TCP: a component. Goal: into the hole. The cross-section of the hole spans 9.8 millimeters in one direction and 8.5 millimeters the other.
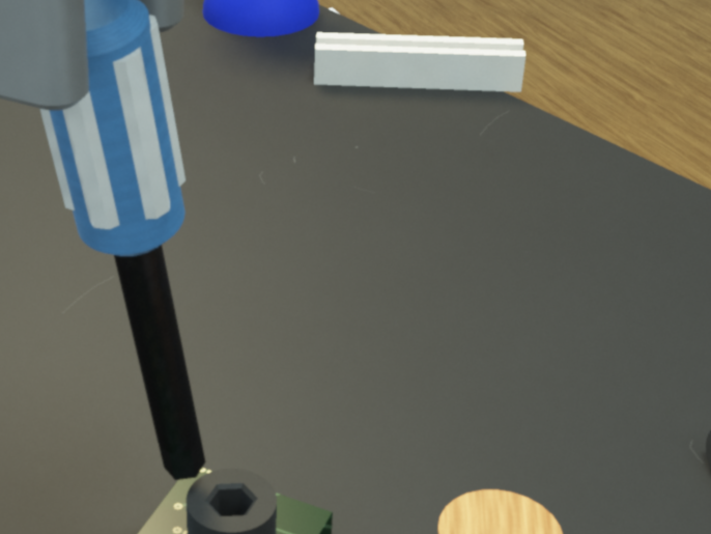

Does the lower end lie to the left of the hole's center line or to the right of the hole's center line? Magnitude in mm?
Left, 10 mm
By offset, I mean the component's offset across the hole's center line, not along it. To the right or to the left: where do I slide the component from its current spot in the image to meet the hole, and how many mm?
To the right, 10 mm
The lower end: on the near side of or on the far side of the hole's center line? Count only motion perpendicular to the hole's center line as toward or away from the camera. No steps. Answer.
Far side
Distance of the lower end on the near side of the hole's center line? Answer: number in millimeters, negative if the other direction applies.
-6
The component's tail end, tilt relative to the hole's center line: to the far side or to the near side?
Near side
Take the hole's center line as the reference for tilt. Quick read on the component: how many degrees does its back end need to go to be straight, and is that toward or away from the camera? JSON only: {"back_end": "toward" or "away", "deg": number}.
{"back_end": "away", "deg": 7}
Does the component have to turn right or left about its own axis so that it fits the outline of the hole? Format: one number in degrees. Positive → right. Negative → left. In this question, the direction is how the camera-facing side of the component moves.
0
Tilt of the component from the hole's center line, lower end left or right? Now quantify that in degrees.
Right, 7°
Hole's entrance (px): [231, 499]
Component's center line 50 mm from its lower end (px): [149, 302]
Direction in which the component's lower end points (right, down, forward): [0.14, 0.74, 0.66]
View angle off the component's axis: 41°
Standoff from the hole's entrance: 4 mm
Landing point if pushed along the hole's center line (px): [185, 481]
